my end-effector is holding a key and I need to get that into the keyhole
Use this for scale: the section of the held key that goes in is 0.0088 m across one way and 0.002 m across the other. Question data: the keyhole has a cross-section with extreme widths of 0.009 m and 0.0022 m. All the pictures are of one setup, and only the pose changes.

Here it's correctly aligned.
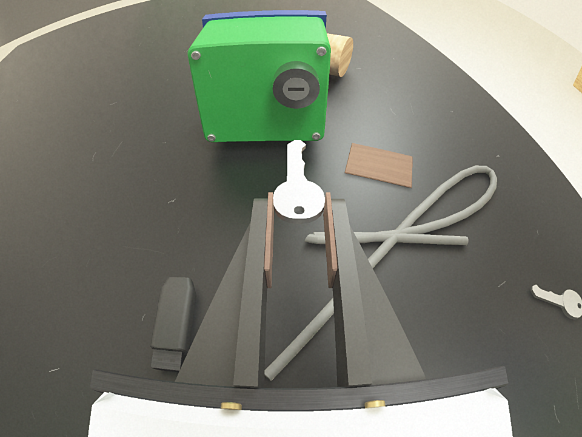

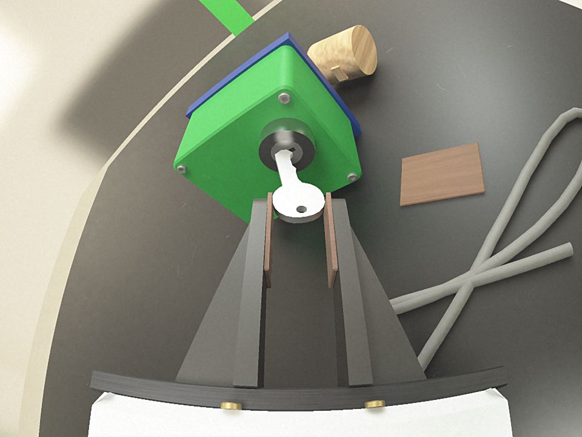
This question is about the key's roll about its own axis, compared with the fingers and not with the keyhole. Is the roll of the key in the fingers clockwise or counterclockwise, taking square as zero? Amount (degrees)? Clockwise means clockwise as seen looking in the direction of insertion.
1 deg counterclockwise
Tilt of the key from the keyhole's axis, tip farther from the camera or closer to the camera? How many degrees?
8 deg farther
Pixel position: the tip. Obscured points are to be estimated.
(283, 151)
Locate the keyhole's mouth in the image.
(286, 153)

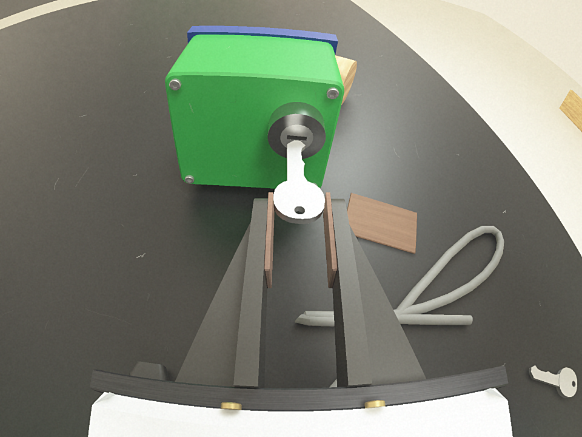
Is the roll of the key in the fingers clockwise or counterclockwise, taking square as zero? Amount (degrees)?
6 deg clockwise
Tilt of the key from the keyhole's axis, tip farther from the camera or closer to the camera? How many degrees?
0 deg
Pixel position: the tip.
(297, 142)
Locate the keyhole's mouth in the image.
(296, 137)

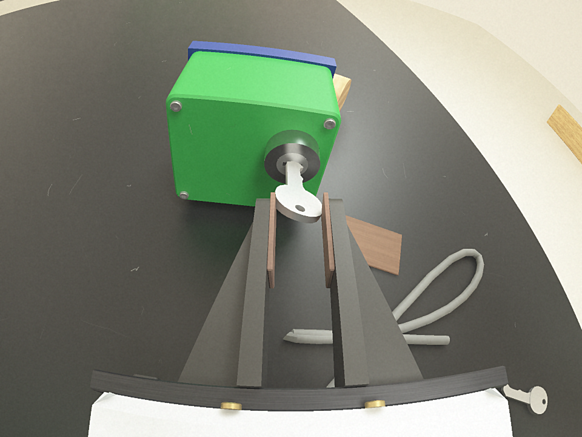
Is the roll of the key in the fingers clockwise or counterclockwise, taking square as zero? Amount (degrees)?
22 deg clockwise
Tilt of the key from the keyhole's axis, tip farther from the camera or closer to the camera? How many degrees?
18 deg farther
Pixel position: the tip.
(295, 163)
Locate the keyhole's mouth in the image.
(292, 164)

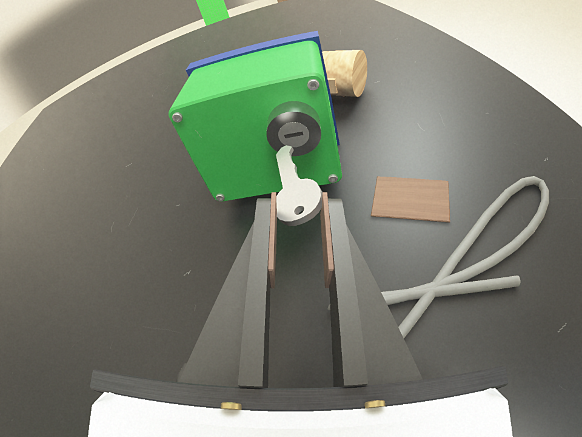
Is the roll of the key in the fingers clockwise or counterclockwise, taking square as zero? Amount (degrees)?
26 deg counterclockwise
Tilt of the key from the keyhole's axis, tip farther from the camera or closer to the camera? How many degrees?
2 deg farther
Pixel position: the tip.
(284, 148)
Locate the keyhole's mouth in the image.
(293, 134)

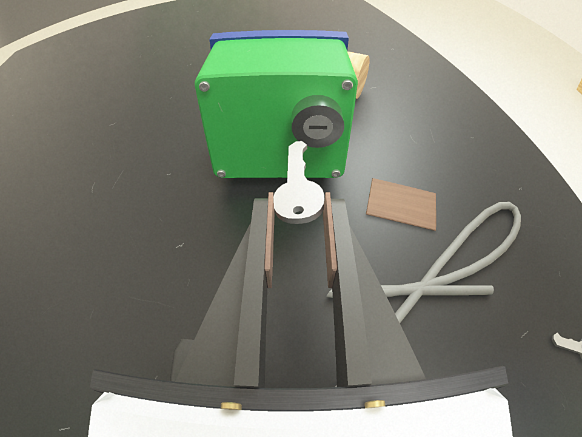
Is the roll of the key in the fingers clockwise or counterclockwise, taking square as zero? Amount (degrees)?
7 deg counterclockwise
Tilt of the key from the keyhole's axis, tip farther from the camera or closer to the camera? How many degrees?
1 deg farther
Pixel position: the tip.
(299, 143)
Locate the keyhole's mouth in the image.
(318, 127)
